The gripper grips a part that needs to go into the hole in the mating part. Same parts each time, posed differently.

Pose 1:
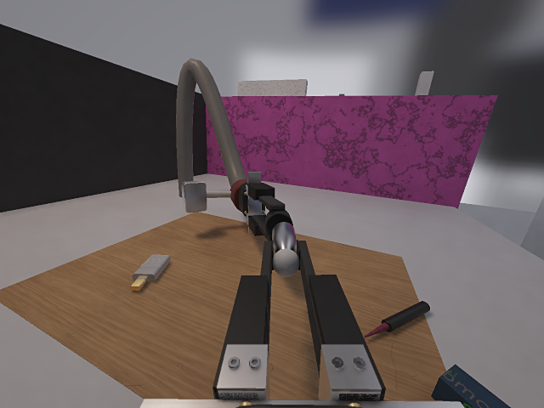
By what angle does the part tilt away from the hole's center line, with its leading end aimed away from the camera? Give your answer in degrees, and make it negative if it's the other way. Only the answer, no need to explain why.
-4.2
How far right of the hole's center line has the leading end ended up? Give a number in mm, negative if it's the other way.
+3.5
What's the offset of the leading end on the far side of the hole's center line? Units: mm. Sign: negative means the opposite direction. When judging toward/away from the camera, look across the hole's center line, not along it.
+3.5
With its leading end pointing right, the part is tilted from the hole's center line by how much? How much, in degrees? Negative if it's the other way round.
+3.9
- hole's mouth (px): (279, 226)
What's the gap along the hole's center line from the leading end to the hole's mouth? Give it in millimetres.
Hard to tell at this size: about 0 to 20 mm. A closer look would settle it.

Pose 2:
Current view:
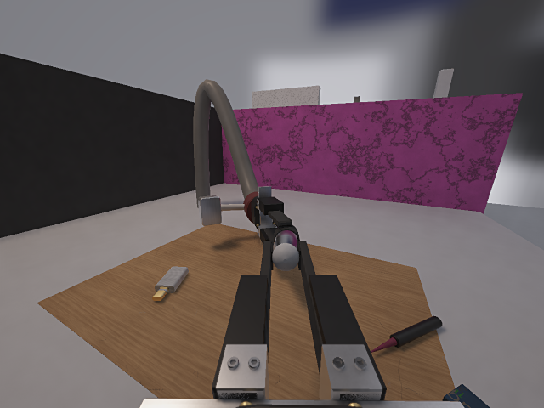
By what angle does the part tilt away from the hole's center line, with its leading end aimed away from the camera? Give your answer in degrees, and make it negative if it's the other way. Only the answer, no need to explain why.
+9.1
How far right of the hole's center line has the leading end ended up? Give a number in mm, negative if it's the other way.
-0.2
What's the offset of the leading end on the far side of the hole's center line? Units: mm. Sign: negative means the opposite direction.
-9.1
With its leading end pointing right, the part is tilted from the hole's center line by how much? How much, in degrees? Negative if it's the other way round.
+1.4
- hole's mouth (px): (286, 241)
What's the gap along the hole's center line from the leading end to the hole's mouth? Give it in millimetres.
Hard to tell at this size: about 3 to 30 mm. A closer look would settle it.

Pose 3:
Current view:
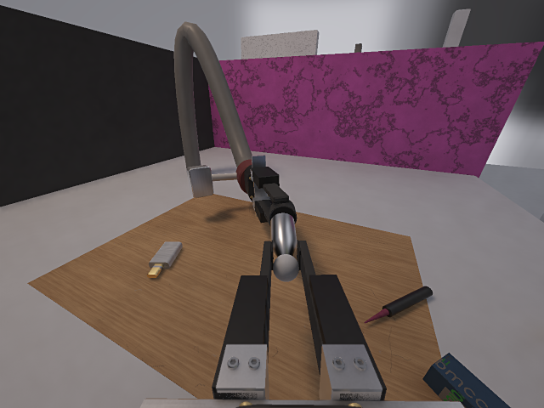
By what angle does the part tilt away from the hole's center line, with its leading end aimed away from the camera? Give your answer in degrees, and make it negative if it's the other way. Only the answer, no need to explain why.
-15.3
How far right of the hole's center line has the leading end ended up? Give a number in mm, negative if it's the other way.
-0.9
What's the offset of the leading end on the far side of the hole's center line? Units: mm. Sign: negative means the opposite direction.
-4.7
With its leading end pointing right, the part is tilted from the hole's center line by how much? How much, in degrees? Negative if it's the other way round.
-0.1
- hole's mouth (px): (283, 218)
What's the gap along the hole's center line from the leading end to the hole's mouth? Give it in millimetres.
Hard to tell at this size: about 0 to 25 mm. A closer look would settle it.

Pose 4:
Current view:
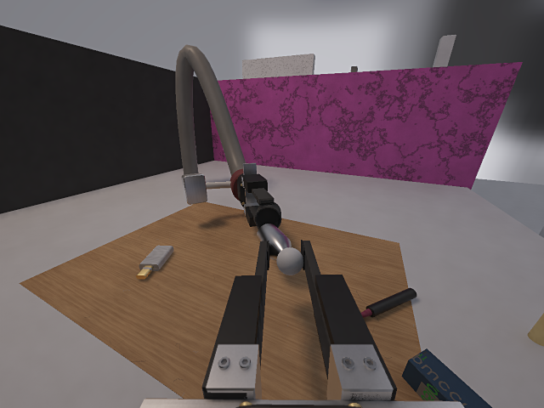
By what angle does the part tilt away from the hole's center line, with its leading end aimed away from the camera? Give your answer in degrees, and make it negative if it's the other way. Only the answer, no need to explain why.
+3.8
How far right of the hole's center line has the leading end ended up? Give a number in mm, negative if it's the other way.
+1.0
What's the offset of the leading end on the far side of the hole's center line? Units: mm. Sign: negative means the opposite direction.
+6.3
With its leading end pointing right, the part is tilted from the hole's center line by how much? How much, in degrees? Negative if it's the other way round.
-20.8
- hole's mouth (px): (268, 219)
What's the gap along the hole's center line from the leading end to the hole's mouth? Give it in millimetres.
Hard to tell at this size: about 9 to 35 mm. A closer look would settle it.

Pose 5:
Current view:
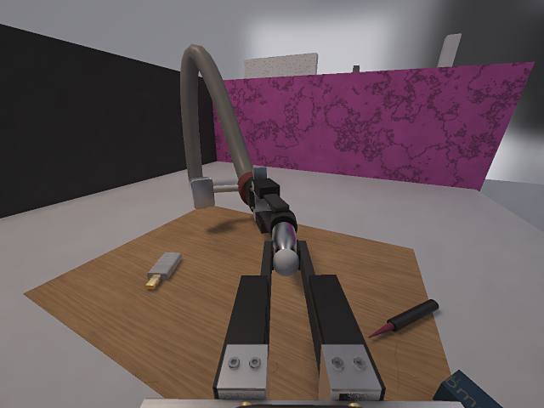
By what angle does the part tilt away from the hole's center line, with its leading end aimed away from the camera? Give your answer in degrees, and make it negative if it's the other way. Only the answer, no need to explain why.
+0.2
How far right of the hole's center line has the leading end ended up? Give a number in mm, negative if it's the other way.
-0.3
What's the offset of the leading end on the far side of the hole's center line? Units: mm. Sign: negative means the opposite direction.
-0.1
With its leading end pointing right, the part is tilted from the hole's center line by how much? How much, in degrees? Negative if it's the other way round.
0.0
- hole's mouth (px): (283, 228)
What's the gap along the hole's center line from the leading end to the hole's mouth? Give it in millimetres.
Hard to tell at this size: about 0 to 19 mm. A closer look would settle it.

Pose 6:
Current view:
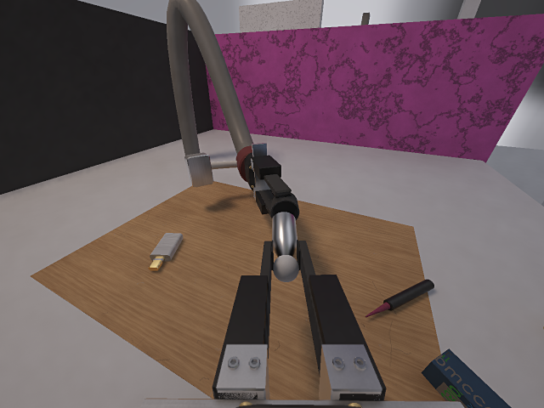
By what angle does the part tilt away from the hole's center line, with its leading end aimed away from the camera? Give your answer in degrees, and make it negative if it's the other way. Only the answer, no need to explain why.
-13.1
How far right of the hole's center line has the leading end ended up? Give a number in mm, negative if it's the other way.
-2.2
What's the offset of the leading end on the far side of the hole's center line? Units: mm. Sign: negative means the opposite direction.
+1.0
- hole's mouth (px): (285, 212)
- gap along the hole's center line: 14.4 mm
